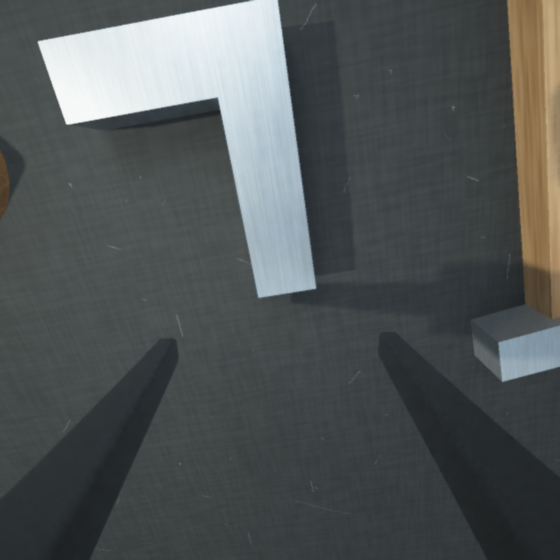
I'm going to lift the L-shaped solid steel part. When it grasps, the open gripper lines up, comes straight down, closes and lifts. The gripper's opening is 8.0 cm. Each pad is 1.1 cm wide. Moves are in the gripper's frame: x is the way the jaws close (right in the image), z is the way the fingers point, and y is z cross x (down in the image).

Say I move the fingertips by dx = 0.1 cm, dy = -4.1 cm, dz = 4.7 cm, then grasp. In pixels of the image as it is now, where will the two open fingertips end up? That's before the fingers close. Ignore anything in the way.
(195, 224) and (358, 220)

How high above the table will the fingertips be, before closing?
1.6 cm

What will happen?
It swings in the fingers, since they grip too far from its center of mass.

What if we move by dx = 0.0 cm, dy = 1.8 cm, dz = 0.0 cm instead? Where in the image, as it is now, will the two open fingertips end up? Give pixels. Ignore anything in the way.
(183, 387) and (374, 381)
